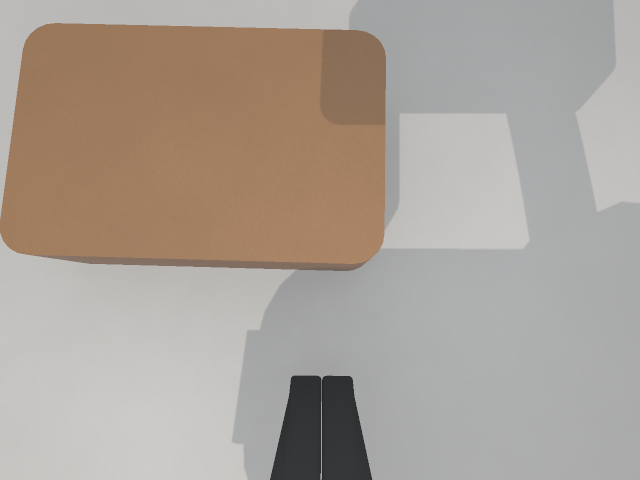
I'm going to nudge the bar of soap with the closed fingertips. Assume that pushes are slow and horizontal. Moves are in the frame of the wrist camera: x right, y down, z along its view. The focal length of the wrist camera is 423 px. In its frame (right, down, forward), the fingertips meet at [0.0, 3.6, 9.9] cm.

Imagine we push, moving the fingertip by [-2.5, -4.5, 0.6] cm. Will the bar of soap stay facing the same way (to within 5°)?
Yes

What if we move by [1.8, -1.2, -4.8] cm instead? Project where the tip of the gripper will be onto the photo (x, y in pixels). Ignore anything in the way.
[474, 438]

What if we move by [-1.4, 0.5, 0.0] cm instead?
[263, 414]

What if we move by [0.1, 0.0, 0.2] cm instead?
[324, 388]
